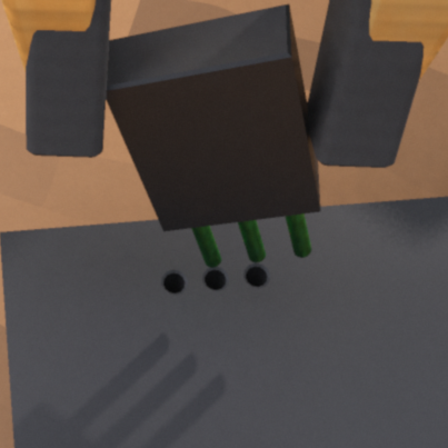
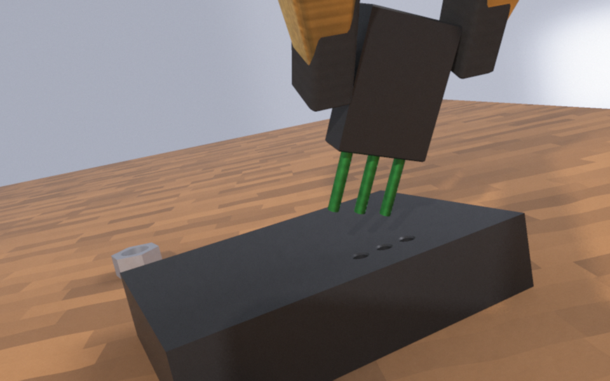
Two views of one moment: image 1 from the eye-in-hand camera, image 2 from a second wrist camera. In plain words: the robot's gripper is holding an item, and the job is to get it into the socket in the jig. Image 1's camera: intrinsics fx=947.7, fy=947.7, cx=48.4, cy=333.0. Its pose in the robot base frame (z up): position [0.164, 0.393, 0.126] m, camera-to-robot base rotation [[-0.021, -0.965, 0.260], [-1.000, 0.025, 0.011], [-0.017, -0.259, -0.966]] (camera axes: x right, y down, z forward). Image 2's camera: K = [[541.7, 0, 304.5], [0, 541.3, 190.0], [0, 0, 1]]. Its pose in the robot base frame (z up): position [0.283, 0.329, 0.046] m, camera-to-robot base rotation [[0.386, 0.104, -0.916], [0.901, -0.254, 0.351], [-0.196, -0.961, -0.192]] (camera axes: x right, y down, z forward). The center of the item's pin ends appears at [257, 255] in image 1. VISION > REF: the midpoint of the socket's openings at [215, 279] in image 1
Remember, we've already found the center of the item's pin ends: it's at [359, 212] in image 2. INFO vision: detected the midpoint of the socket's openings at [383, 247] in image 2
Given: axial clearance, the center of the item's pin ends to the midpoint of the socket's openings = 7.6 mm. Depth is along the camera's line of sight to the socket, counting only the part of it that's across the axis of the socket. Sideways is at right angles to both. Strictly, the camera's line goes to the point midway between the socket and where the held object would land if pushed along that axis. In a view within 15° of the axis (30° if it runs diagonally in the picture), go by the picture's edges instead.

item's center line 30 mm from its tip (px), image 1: [202, 75]
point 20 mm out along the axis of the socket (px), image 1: [245, 217]
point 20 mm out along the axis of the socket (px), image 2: [364, 138]
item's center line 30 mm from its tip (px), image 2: [404, 37]
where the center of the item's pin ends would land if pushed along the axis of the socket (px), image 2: [367, 253]
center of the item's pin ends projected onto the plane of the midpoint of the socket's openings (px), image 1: [245, 276]
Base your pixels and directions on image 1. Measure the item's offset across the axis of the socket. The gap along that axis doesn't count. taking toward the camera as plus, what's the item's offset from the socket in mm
-2.0 mm
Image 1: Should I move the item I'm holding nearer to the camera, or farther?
I should move it nearer.
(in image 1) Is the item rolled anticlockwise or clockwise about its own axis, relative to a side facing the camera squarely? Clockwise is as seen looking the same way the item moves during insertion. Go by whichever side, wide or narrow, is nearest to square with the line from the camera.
clockwise
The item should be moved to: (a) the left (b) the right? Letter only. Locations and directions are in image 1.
a
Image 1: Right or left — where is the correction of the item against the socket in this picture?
Left
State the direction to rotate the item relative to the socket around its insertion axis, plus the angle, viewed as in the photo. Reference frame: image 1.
counterclockwise, 7°
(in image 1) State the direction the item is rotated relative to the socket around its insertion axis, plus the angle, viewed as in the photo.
clockwise, 7°
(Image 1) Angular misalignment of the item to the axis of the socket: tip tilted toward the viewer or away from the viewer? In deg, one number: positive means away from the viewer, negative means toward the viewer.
-3
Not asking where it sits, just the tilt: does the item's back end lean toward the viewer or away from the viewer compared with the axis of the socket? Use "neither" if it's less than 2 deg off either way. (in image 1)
away
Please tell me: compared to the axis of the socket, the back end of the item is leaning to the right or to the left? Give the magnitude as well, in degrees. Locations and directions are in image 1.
left, 24 deg
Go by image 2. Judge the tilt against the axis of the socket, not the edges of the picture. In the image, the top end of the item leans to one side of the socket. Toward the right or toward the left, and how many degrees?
Toward the right, 24°
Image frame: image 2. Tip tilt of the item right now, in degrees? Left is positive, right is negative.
+24°
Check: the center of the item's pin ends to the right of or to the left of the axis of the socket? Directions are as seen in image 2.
left
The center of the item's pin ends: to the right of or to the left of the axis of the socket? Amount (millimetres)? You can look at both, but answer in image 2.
left, 3.1 mm
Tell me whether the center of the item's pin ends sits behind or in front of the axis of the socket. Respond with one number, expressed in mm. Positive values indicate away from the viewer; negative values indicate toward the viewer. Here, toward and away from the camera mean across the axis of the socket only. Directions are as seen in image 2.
-1.9
